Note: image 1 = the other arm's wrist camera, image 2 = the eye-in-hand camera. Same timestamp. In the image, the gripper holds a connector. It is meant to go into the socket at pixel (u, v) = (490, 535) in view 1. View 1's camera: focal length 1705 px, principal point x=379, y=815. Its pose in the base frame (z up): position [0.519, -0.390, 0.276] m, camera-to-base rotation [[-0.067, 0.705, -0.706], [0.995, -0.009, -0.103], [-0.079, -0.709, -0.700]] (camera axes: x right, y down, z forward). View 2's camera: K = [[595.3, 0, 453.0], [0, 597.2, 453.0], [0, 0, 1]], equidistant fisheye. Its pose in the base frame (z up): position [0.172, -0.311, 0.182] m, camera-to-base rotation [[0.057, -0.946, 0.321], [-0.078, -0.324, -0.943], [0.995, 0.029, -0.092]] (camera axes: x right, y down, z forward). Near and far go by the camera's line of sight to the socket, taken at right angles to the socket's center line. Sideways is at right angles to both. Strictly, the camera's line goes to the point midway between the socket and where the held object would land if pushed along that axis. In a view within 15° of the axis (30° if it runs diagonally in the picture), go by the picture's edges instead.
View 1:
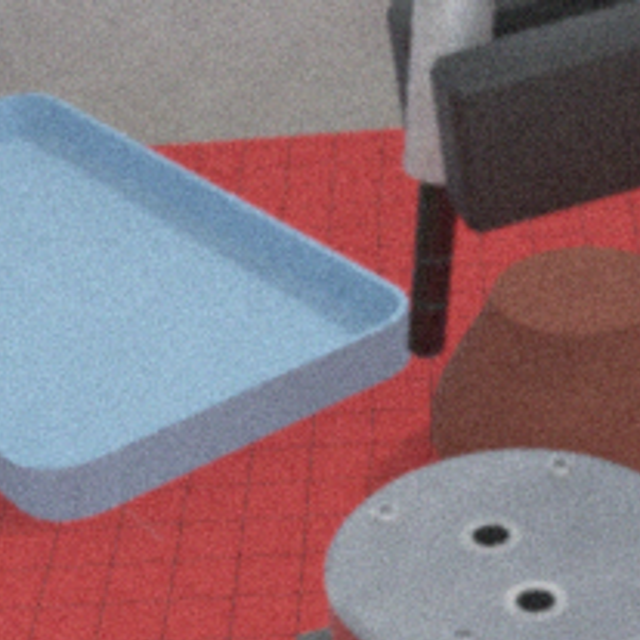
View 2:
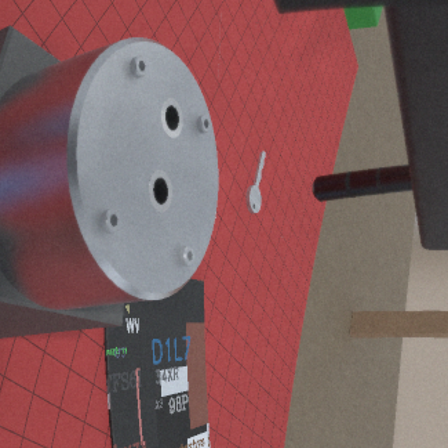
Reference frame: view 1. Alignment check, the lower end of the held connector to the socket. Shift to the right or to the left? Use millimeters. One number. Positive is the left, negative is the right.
-9.4

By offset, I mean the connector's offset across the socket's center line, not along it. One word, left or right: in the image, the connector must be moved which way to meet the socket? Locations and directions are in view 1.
right

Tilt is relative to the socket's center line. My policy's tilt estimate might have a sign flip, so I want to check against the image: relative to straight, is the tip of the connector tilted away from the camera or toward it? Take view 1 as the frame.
The tip is tilted toward the camera.

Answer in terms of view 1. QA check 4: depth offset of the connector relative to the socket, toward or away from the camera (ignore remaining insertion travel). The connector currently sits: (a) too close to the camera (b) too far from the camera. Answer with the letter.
a

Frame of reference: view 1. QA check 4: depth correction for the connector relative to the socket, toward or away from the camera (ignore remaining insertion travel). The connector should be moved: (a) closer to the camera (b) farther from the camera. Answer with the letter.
b

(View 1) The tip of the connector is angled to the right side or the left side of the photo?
It is angled to the left side.

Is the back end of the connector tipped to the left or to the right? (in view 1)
right
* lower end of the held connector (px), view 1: x=425, y=352
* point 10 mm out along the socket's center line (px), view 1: x=488, y=488
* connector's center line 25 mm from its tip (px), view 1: x=437, y=201
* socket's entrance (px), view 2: x=160, y=191
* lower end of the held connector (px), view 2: x=316, y=189
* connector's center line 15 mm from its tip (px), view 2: x=374, y=181
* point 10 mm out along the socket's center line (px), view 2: x=194, y=185
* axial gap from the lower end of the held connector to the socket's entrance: 38.2 mm
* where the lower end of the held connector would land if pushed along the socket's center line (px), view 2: x=179, y=205
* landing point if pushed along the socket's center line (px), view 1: x=438, y=546
